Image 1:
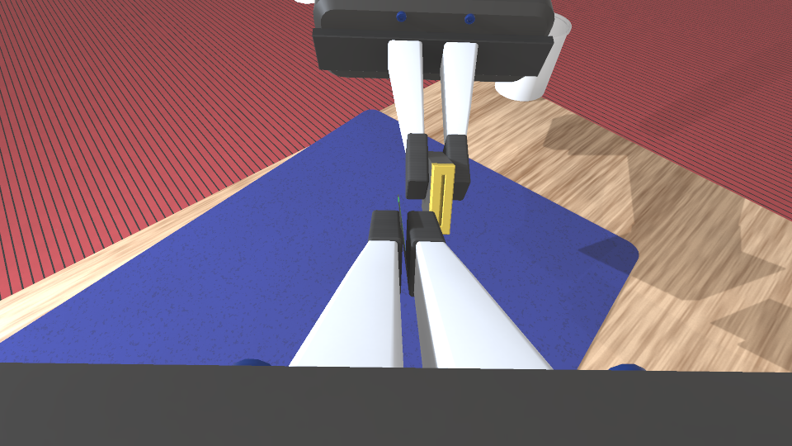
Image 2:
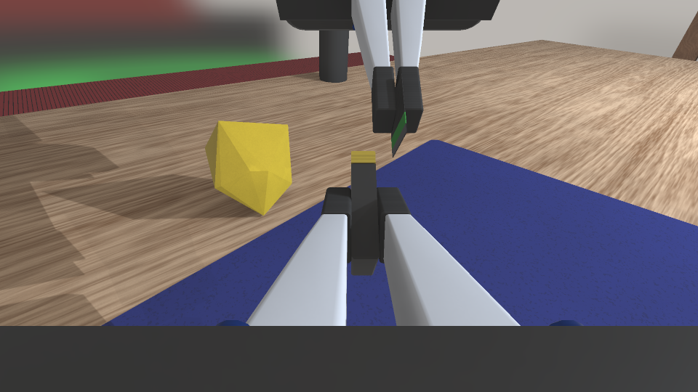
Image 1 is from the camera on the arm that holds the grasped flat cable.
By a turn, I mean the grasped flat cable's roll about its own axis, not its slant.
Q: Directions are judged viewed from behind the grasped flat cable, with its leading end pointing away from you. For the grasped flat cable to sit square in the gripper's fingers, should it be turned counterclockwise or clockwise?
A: clockwise
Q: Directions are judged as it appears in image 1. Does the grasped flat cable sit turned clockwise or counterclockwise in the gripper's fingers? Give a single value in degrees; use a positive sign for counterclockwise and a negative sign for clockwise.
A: +9
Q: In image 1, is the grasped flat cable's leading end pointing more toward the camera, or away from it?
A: away
